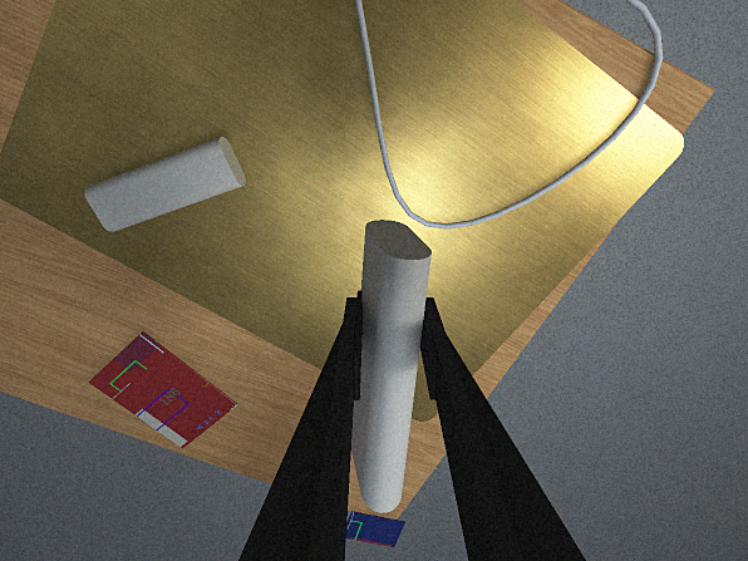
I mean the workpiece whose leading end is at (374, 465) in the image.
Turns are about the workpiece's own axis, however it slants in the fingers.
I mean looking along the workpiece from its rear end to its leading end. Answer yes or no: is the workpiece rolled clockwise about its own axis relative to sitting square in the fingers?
no

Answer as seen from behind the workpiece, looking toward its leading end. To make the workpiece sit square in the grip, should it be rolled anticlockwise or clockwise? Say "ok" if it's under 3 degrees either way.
clockwise

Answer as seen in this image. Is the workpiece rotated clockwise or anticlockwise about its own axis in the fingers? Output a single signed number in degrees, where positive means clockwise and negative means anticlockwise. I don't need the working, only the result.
-15

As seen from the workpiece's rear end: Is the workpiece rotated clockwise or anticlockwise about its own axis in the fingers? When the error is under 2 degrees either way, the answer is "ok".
anticlockwise
